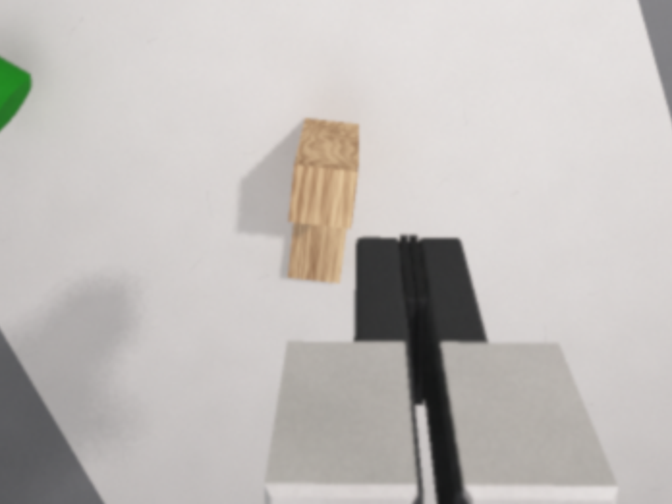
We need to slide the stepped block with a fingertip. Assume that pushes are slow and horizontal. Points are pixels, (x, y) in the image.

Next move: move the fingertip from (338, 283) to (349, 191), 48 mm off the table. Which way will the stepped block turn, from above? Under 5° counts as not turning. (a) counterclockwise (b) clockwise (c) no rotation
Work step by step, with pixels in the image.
In the image, it goes mostly up.
The center of mass is at (324, 185). Projected to the push's height, it's at (321, 208).
The push's line passes right of the center of mass.
Pushing up, right of the center of mass, turns it counterclockwise.
Answer: a
